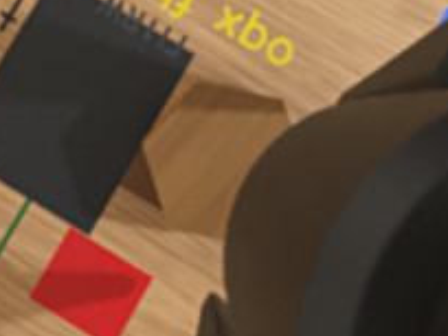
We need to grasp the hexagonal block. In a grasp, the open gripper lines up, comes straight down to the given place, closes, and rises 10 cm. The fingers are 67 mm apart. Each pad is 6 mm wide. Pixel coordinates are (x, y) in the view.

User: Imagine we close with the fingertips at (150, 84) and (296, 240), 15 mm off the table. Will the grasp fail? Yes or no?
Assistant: No
